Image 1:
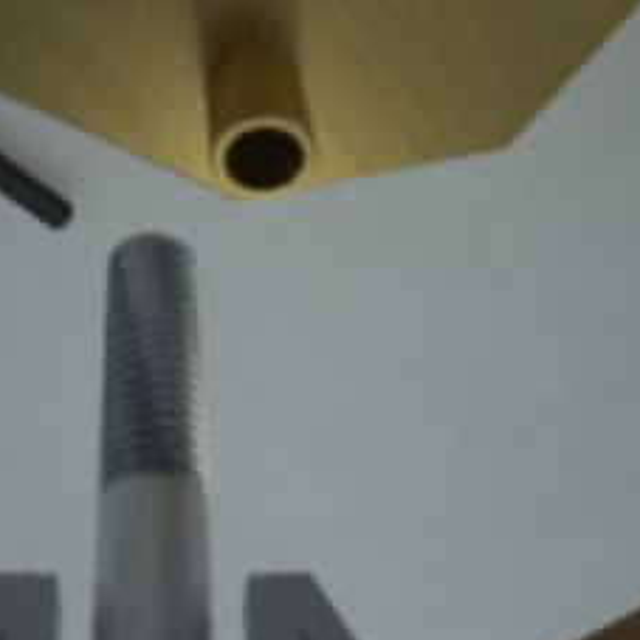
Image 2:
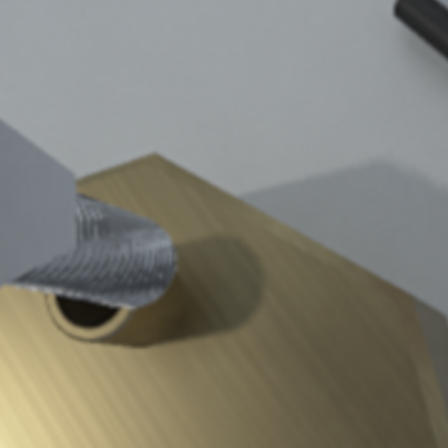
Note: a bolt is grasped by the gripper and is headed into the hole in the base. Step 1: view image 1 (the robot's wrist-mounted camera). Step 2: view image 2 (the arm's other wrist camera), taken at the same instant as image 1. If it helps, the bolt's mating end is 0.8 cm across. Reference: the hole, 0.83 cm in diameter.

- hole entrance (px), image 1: (264, 160)
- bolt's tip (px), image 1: (152, 263)
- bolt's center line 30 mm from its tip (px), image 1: (152, 572)
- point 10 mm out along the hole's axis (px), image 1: (273, 226)
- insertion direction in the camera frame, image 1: [0.01, -0.71, 0.70]
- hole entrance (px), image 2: (89, 289)
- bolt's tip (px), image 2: (135, 262)
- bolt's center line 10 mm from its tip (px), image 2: (85, 248)
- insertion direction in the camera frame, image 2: [0.38, 0.20, 0.90]
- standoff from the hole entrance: 13.9 mm
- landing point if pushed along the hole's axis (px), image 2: (190, 279)
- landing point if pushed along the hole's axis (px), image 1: (153, 166)
